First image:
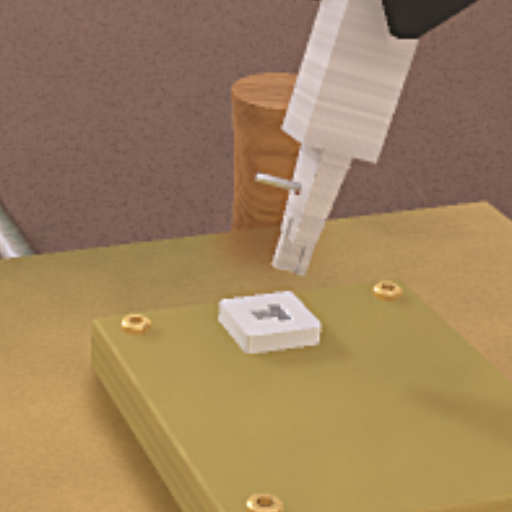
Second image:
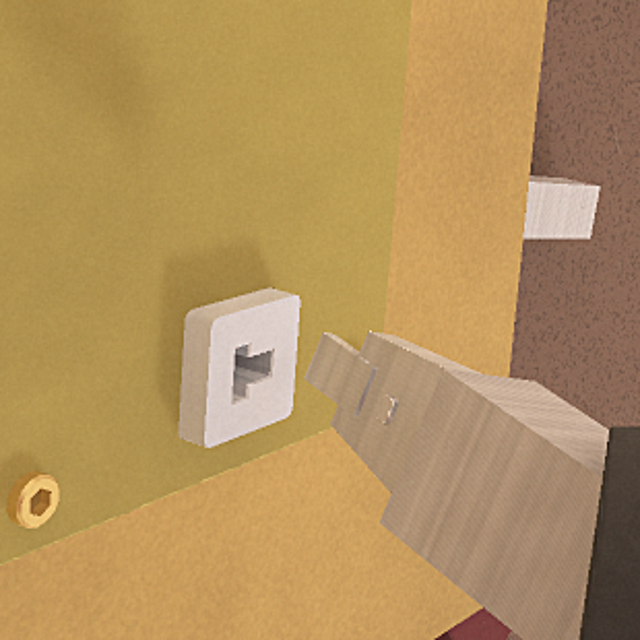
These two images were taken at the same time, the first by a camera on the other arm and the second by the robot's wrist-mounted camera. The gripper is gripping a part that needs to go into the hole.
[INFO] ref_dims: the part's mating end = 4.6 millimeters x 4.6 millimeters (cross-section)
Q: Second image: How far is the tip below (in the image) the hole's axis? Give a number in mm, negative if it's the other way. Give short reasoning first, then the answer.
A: Tip at (332, 357), hole at (253, 369)
Gap along the axis ≈ 9.0 mm
Pushed straight in, it lands at (254, 334)
Its miss has a component of 33.8 px toward the top of the picture
Scale that way ≈ 10.83 px/mm
Offset = 33.8 / 10.83 = 3.1 mm
Answer: -3.1
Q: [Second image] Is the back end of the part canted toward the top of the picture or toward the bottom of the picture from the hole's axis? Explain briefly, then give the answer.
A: Tip at (332, 357)
30 mm back along its center line: (548, 515)
If it were straight, that would be at (621, 442)
The difference has a component of 89.6 px toward the bottom of the picture
At about 12.42 px/mm, that's 89.6 / 12.42 = 7.2 mm
Its back end leans asin(7.2 / 30) = 14° that way, so its tip points toward the top of the picture
Answer: Down
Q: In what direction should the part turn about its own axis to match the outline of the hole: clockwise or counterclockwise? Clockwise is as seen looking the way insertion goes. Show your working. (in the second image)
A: Across its tip, its midline runs from (322, 380) to (341, 334)
Matched to the hole, that would run from (327, 380) to (336, 334)
So it's rolled about 14° clockwise
Answer: Counterclockwise
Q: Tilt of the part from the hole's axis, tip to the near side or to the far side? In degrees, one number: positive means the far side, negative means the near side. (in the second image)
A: 12
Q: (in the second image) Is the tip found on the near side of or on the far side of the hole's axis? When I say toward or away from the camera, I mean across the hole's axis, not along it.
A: Near side
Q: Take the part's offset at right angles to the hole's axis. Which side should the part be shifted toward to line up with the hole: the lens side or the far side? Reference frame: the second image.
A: the far side
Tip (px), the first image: (287, 269)
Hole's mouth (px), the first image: (270, 313)
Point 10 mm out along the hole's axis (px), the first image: (277, 253)
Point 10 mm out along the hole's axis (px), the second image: (339, 396)
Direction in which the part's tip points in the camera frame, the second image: [-0.70, -0.37, 0.61]
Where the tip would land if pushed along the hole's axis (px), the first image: (280, 323)
